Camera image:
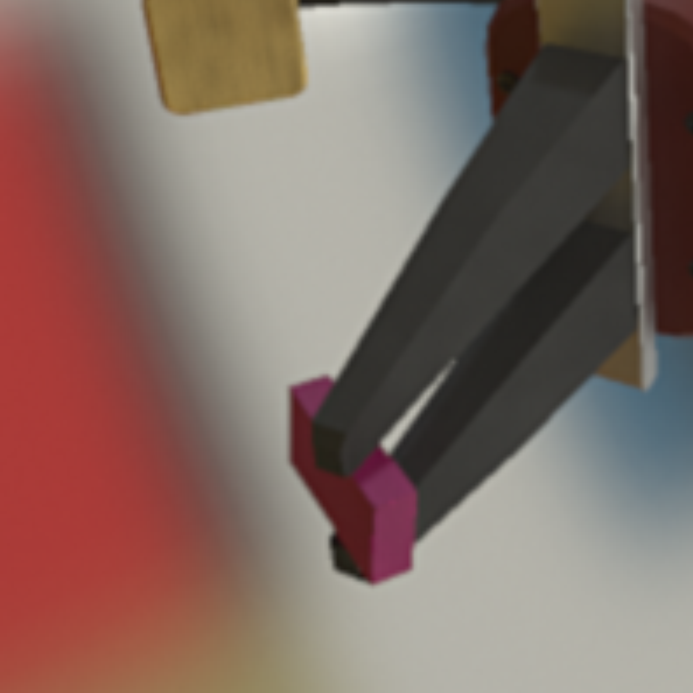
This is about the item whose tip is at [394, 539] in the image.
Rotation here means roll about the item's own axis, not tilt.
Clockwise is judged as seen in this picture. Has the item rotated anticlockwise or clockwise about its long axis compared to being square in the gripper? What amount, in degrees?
9° clockwise
